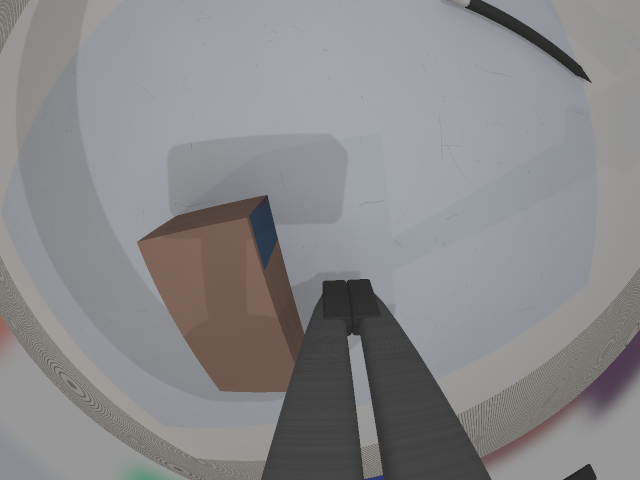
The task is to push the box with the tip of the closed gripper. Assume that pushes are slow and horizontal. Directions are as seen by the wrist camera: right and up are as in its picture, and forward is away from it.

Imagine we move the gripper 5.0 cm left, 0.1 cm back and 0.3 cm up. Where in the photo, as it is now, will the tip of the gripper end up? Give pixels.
[236, 281]

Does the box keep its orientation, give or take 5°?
No.

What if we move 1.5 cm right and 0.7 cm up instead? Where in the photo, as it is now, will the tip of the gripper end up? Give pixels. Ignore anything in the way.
[378, 273]
